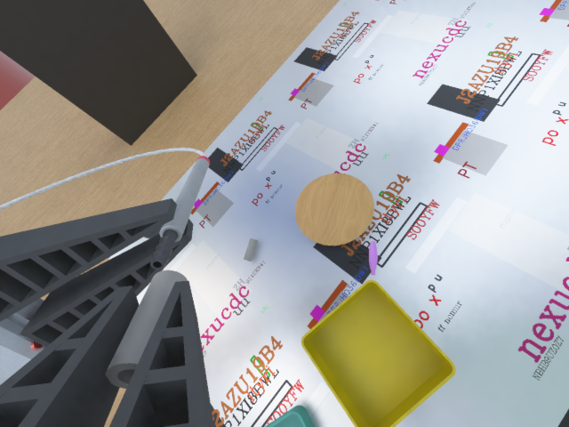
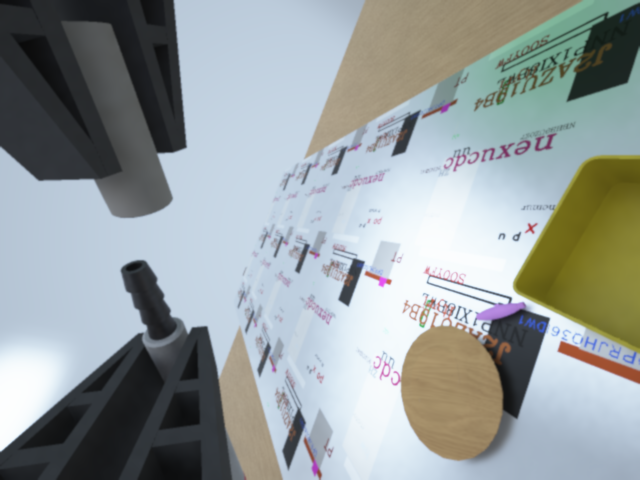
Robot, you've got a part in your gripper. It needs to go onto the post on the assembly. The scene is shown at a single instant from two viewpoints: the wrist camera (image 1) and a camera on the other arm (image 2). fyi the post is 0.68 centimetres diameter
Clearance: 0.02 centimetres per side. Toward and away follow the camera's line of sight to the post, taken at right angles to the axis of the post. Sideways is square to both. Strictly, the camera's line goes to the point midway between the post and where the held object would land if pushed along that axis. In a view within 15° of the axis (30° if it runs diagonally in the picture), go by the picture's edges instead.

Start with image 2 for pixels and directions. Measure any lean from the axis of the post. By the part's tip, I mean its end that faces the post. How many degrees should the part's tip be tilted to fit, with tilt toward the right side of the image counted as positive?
-2°

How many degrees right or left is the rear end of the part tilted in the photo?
2° left.

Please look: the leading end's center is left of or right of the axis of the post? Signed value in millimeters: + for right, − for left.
6.4

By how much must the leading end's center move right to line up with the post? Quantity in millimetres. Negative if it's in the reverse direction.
-6.4

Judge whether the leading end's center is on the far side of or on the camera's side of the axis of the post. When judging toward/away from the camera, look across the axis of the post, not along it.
far side

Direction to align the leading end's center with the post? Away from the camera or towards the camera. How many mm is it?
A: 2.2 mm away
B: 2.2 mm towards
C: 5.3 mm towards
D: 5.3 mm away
C

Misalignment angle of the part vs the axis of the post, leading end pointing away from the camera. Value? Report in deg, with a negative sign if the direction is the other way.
1
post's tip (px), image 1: (157,264)
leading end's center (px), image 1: (170,282)
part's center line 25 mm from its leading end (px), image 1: (144,347)
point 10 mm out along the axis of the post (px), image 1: (149,283)
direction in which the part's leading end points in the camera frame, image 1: [-0.08, -0.51, 0.86]
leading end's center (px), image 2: (143,205)
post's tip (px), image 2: (134,266)
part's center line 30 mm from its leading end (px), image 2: (75,46)
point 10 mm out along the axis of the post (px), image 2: (116,227)
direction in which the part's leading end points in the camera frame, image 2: [0.04, 0.83, 0.56]
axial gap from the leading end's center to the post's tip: 11.3 mm
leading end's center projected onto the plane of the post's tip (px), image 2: (159,246)
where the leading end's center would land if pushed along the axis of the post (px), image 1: (178,261)

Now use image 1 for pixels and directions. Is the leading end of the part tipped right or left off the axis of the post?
right

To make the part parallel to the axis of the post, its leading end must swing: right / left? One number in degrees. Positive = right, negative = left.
-2
